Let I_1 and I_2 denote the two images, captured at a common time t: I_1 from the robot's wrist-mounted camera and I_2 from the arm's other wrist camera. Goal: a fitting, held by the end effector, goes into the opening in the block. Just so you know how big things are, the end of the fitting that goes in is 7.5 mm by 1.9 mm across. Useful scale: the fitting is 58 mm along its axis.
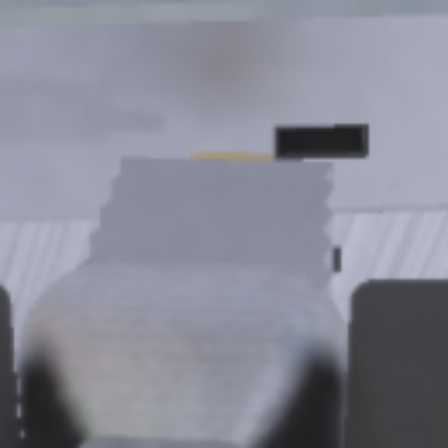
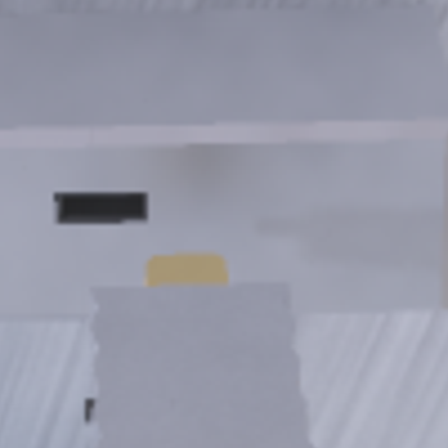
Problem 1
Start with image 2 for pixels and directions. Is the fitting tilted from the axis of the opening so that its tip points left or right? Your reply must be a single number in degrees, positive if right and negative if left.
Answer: -4
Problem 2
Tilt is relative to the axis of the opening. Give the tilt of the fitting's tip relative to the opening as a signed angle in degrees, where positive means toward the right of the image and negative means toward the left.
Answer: -4°
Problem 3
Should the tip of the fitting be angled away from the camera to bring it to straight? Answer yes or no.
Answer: yes
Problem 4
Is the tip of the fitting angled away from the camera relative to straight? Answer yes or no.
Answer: no
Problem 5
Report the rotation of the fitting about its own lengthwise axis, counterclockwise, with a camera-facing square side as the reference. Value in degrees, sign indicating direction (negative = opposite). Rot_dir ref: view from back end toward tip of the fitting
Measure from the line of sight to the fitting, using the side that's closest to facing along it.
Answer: -4
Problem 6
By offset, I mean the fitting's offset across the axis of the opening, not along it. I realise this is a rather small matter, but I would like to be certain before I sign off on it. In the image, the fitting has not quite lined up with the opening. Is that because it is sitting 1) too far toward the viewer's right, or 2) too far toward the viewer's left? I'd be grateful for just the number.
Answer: 1
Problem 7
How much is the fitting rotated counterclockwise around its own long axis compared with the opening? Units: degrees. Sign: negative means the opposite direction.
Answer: -2
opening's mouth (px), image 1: (321, 142)
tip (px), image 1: (233, 160)
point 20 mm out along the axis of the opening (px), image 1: (332, 234)
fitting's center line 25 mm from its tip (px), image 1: (211, 271)
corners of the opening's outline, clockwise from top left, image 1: (277, 130), (364, 128), (364, 153), (278, 156)
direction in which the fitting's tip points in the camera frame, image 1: [0.06, -0.34, 0.94]
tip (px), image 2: (185, 260)
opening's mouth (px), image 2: (101, 208)
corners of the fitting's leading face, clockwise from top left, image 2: (154, 254), (216, 253), (216, 266), (154, 268)
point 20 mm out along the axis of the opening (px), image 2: (90, 319)
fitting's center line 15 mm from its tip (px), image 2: (193, 357)
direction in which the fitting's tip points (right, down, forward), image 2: [-0.08, -0.52, 0.85]
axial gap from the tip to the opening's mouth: 7.5 mm
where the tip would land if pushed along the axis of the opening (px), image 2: (186, 220)
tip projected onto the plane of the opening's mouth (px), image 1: (233, 128)
